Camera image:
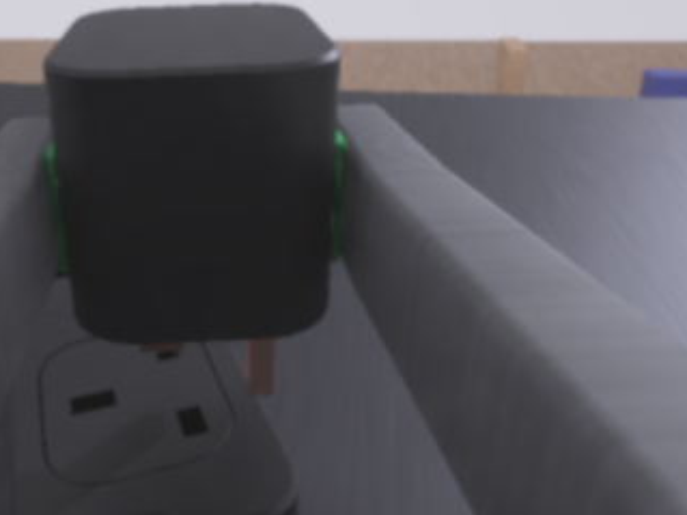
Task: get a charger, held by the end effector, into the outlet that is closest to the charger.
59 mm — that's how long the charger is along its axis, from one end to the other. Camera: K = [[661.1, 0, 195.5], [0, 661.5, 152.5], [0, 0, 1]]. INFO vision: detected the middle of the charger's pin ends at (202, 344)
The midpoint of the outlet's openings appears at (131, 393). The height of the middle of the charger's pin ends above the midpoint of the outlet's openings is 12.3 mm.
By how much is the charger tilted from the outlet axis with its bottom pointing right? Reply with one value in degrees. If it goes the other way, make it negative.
-0.9

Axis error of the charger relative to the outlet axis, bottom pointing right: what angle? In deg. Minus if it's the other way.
-0.9

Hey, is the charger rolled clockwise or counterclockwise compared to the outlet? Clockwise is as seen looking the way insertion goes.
clockwise

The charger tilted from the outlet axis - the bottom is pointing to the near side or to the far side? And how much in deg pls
1.0° to the far side

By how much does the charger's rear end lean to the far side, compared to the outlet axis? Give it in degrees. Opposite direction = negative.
-1.0

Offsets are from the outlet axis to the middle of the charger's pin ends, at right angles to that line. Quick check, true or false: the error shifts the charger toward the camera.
True

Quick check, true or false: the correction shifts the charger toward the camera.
False

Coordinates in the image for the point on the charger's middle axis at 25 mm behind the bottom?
(198, 227)

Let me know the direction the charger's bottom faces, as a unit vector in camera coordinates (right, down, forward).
[0.04, 0.92, 0.38]

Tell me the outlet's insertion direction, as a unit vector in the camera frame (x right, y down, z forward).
[0.05, 0.93, 0.36]

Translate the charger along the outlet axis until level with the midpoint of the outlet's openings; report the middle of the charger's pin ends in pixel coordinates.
(205, 397)

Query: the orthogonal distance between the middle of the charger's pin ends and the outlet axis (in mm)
14.9
